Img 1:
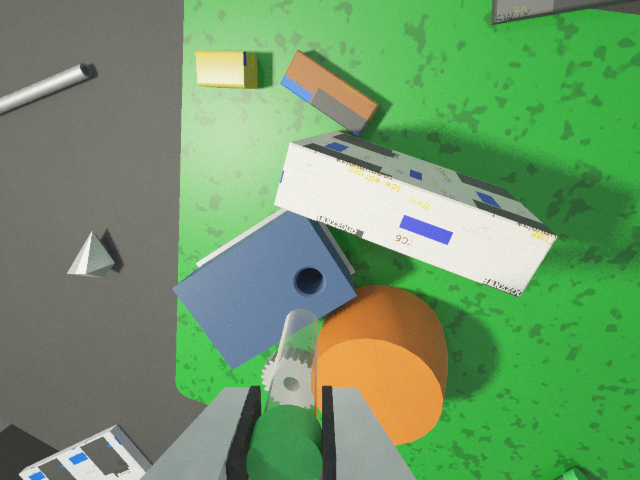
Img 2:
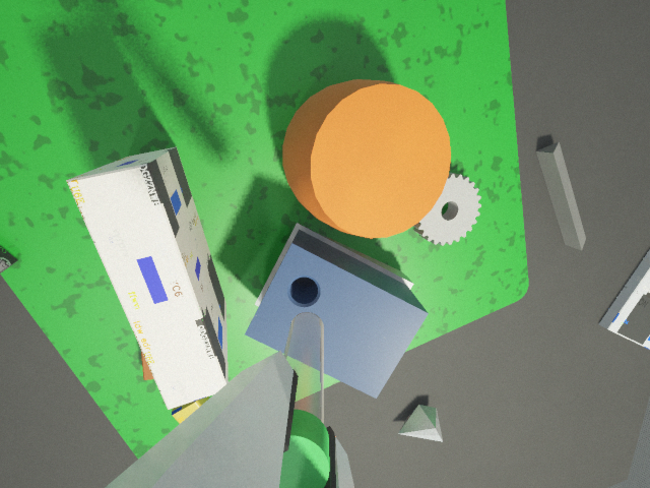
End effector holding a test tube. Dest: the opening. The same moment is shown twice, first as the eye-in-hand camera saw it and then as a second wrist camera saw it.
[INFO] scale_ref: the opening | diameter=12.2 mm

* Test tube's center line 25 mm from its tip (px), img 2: (302, 365)
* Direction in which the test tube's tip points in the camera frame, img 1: [0.00, -0.18, 0.98]
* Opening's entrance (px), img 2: (303, 291)
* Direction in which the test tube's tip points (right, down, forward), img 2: [0.00, -0.18, 0.98]
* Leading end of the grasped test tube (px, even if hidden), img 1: (301, 322)
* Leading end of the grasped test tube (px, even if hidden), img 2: (307, 326)

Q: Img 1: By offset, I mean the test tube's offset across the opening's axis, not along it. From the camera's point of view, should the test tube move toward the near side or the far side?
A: Toward the near side.

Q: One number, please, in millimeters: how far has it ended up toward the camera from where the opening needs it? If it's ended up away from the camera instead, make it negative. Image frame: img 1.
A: -3 mm

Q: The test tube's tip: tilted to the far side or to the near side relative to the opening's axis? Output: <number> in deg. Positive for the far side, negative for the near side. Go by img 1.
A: 0
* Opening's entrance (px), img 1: (309, 281)
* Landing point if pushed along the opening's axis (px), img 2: (311, 291)

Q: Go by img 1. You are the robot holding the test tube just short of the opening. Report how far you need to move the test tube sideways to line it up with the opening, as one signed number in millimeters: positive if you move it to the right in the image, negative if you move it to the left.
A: +1 mm

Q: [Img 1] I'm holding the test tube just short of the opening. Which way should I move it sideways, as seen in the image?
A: Right.
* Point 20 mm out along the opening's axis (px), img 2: (300, 308)
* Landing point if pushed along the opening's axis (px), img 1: (305, 287)
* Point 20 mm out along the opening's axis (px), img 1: (308, 297)
